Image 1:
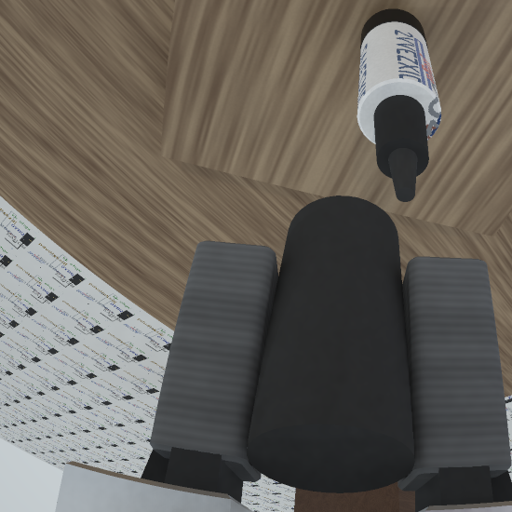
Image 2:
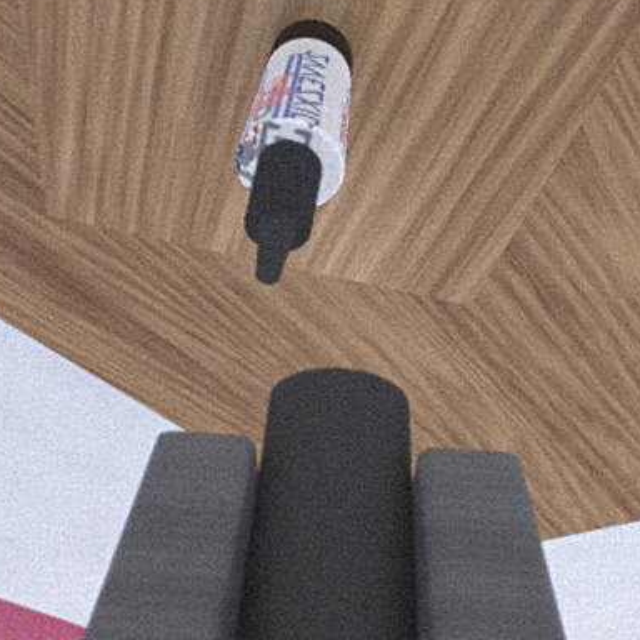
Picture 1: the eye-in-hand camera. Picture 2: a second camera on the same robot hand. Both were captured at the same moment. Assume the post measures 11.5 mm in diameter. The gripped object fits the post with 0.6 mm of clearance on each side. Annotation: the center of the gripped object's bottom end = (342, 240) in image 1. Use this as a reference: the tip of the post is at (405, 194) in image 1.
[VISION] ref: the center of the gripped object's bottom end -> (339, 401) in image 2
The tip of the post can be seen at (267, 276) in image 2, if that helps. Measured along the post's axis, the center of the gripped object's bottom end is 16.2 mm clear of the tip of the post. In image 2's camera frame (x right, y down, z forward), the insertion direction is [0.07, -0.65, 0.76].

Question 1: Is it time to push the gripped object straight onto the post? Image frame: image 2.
No. Swing the gripped object's rear end 7° closer to the camera, pivoting on its leading end. Shift the gripped object 11.0 mm left and 3.0 mm closer to the camera. Then guide it straight on.
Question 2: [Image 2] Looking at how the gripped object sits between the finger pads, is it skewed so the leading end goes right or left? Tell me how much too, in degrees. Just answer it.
0°
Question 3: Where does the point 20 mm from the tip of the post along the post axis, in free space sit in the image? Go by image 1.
(411, 281)
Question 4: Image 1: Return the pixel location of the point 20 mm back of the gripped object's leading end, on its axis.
(336, 346)
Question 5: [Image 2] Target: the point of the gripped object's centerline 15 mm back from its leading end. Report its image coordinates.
(331, 541)
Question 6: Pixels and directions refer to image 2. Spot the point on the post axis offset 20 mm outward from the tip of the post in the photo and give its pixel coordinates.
(241, 404)
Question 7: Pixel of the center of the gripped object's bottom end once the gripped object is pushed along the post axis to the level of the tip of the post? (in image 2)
(344, 300)
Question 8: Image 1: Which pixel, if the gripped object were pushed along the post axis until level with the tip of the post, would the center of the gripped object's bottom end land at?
(347, 172)
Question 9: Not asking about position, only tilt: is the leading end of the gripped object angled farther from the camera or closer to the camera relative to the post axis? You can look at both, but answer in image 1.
farther
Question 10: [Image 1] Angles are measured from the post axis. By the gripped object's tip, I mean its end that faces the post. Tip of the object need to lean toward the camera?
Yes
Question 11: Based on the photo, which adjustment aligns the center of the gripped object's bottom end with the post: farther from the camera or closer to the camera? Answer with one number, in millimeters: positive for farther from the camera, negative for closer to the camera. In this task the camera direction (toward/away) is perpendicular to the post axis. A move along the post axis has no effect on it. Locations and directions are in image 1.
+5.1
